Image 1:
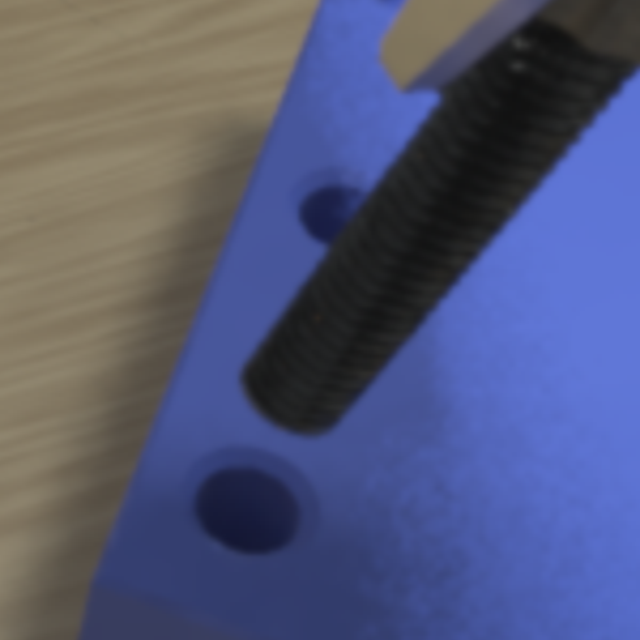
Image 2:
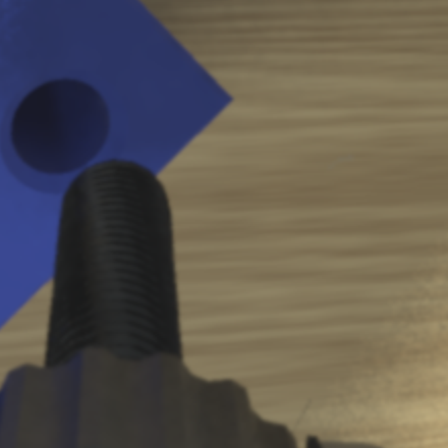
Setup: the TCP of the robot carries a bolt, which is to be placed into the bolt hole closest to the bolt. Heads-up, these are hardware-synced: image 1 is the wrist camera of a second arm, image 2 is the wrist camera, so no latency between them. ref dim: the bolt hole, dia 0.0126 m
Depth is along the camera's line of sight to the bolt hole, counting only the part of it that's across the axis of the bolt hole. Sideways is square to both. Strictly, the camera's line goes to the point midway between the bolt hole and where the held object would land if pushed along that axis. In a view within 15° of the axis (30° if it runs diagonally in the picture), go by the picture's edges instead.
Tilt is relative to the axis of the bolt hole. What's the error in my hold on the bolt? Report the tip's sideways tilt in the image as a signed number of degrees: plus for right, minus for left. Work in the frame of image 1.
-13°

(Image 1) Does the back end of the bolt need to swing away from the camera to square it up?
No

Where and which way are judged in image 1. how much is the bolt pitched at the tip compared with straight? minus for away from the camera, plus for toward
+11°
